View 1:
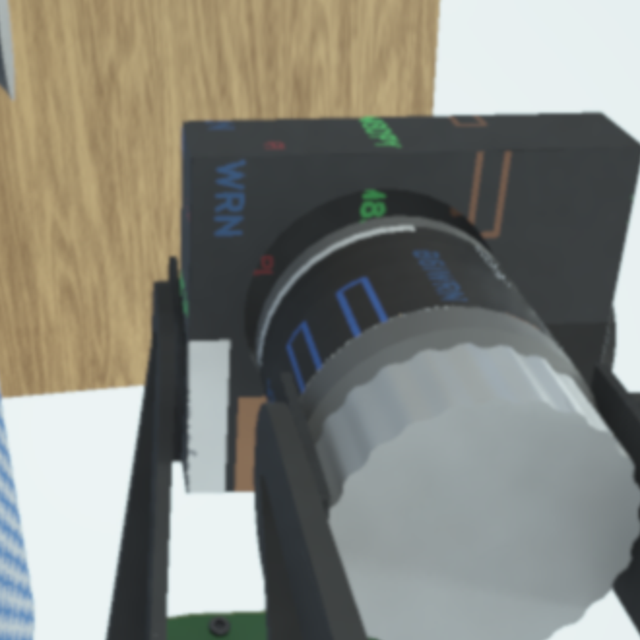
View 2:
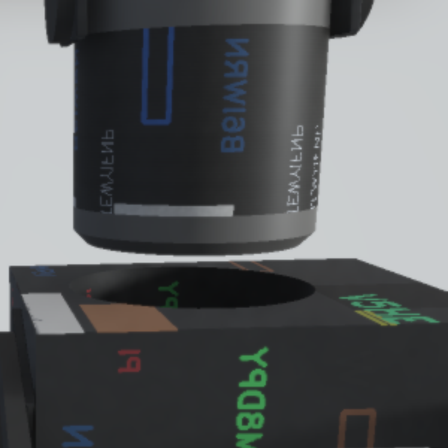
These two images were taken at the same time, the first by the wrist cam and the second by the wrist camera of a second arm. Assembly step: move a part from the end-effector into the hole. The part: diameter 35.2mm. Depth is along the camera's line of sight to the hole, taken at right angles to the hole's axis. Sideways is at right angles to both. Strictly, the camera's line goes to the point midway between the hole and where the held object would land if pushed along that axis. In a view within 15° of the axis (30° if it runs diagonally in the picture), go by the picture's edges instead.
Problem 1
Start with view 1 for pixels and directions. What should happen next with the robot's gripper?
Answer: It's lined up and straight, so push it straight in.
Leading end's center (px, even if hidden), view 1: [381, 332]
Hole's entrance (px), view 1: [371, 311]
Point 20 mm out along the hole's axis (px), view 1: [403, 377]
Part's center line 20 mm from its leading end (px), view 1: [416, 403]
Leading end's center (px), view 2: [190, 241]
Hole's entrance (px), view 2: [189, 285]
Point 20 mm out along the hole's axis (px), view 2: [194, 150]
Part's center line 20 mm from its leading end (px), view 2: [195, 103]
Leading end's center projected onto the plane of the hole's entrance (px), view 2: [189, 285]
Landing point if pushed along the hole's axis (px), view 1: [371, 311]
